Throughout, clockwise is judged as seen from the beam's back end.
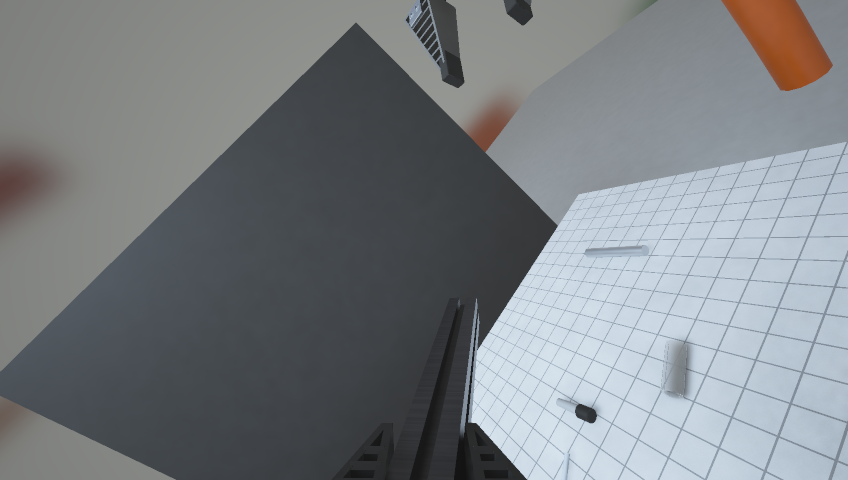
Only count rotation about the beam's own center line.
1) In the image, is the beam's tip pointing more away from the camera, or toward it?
away
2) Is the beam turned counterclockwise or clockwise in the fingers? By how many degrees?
counterclockwise, 7°
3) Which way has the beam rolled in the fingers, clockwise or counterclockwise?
counterclockwise
